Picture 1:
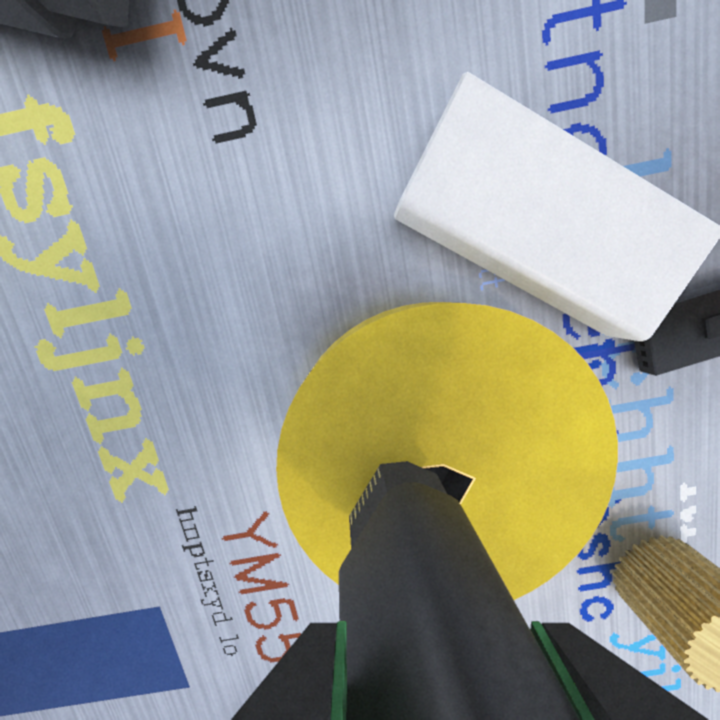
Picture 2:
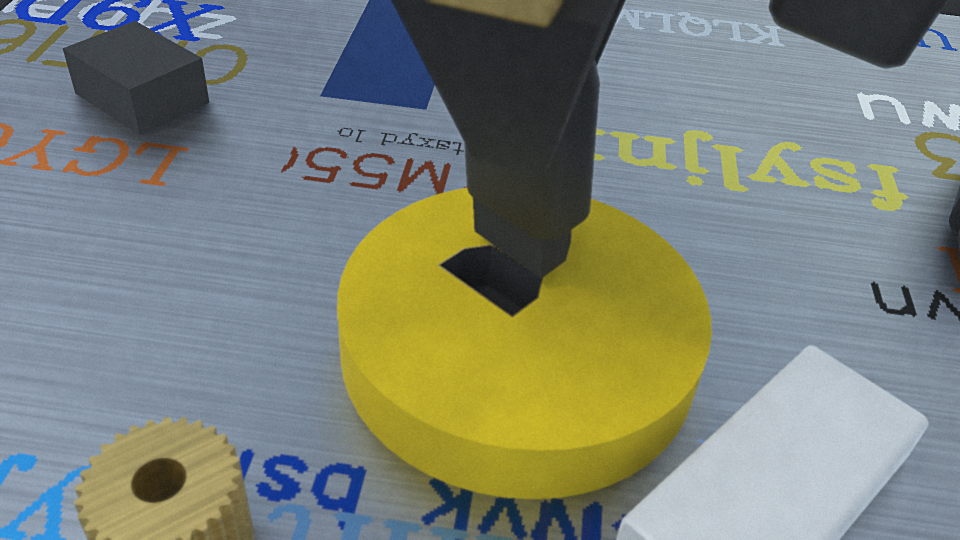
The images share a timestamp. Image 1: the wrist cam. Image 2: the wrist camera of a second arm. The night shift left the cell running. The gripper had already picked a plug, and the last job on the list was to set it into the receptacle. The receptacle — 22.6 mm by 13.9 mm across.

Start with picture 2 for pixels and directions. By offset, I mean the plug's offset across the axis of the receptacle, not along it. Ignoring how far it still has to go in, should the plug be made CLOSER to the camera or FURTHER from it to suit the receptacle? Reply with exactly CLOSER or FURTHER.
CLOSER
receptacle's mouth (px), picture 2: (495, 275)
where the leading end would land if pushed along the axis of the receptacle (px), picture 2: (525, 253)
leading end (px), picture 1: (388, 499)
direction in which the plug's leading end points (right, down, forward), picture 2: [0.03, 0.70, 0.72]
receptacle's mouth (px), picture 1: (427, 505)
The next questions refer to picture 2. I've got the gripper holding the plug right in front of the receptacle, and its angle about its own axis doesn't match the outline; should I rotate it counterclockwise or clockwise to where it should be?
Rotate it 3° counterclockwise.
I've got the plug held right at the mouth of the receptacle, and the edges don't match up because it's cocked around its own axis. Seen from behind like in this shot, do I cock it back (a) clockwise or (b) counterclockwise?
b
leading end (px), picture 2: (527, 241)
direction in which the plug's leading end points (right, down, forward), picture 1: [-0.08, -0.26, 0.96]
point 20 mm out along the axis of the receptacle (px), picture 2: (502, 207)
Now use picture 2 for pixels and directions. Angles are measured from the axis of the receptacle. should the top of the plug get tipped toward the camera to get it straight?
no
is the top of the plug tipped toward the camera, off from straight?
yes
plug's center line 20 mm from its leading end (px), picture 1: (407, 576)
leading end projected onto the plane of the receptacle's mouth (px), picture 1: (387, 490)
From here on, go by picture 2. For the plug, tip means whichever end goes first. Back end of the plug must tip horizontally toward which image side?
Right
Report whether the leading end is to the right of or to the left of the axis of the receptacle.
right
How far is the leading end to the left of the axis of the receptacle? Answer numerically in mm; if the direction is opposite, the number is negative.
-6
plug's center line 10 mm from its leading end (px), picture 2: (527, 209)
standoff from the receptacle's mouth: 4 mm
